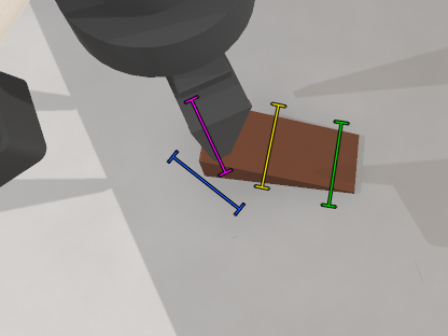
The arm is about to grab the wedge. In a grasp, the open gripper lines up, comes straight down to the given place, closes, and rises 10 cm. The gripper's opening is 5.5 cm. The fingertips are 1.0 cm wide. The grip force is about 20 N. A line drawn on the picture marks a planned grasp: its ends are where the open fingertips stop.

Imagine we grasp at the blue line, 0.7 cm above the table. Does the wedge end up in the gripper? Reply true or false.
false
